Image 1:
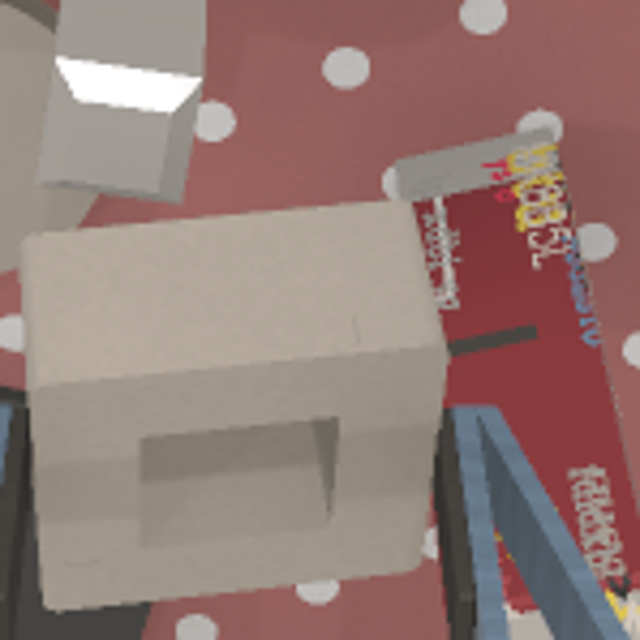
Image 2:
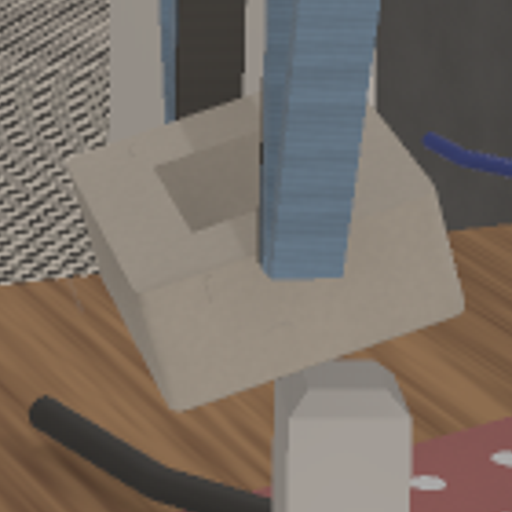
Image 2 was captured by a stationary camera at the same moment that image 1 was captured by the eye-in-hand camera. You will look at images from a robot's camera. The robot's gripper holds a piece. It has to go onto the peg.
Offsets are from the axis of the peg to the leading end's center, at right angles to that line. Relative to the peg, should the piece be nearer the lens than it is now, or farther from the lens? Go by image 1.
Nearer
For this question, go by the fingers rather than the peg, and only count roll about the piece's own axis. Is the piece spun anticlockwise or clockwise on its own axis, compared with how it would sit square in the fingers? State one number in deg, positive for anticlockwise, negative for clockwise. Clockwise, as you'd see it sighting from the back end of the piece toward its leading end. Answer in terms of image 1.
-1
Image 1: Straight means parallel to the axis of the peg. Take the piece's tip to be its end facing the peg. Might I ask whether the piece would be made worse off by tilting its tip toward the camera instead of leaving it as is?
Yes
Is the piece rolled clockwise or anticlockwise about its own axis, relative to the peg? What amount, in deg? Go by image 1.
anticlockwise, 9°
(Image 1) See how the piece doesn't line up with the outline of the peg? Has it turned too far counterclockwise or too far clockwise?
counterclockwise
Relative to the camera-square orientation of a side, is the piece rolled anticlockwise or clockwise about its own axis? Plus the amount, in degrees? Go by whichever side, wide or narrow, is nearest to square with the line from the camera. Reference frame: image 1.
clockwise, 6°
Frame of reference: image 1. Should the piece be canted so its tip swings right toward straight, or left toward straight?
Right
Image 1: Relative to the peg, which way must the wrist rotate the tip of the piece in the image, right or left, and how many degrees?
Right, 9 degrees
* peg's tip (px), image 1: (117, 147)
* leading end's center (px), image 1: (214, 334)
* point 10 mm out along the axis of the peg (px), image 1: (110, 226)
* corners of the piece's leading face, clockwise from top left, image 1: (17, 231), (414, 194), (389, 424), (30, 462)
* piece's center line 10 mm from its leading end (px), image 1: (233, 458)
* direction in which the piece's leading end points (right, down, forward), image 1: [-0.13, -0.65, 0.75]
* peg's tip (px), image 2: (342, 374)
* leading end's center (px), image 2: (276, 291)
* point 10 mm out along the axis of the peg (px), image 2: (344, 269)
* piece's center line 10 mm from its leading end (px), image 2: (248, 194)
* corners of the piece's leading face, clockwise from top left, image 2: (97, 272), (369, 177), (470, 313), (173, 417)
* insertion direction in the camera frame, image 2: [0.01, 0.98, 0.17]
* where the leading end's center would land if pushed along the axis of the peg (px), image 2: (274, 409)
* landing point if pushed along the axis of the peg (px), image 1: (215, 243)
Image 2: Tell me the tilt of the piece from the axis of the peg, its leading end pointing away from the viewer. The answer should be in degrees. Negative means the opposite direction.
13
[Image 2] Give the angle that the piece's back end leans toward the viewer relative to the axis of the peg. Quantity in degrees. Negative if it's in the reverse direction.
13
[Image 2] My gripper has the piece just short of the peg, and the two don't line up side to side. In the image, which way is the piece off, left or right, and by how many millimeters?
Left, 6 mm
